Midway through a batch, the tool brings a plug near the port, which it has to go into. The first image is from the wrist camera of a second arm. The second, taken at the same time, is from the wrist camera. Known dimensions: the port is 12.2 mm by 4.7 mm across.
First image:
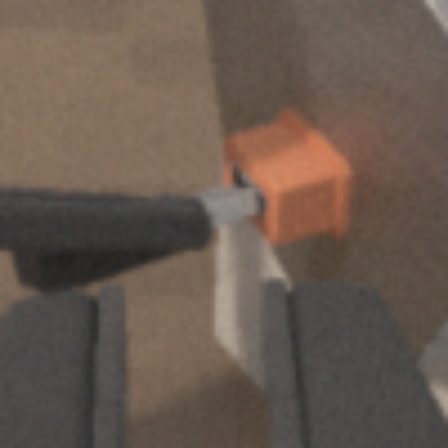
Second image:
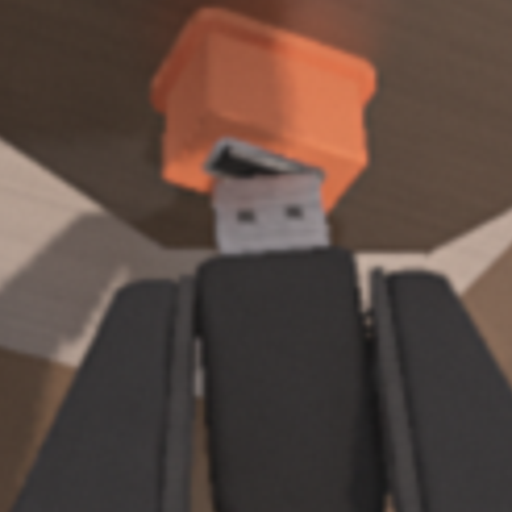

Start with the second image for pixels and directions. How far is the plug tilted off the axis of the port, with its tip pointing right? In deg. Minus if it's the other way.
-4
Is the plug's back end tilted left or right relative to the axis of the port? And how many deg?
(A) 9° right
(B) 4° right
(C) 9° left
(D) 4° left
B
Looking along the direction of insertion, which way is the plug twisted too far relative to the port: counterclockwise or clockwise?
counterclockwise
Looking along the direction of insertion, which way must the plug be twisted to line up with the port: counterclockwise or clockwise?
clockwise
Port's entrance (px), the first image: x=249, y=191
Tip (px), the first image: x=241, y=198
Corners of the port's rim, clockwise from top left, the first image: x=234, y=164, x=265, y=198, x=264, y=218, x=232, y=184
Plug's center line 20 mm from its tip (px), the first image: x=151, y=229
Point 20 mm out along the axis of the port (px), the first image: x=155, y=218
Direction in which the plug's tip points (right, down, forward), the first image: [0.83, -0.27, 0.49]
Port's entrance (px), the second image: x=264, y=171
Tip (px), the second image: x=266, y=187
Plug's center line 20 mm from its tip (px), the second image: x=282, y=333
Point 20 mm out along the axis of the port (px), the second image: x=269, y=312
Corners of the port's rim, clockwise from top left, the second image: x=225, y=143, x=320, y=173, x=302, y=197, x=208, y=168
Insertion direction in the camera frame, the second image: [-0.06, -0.74, 0.67]
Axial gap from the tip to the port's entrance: 1.9 mm
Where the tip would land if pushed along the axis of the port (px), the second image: x=266, y=175
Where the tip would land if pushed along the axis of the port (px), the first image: x=250, y=195
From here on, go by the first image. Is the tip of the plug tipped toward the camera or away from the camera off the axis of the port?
Away
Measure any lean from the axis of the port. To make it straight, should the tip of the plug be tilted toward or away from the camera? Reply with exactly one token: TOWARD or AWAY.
TOWARD
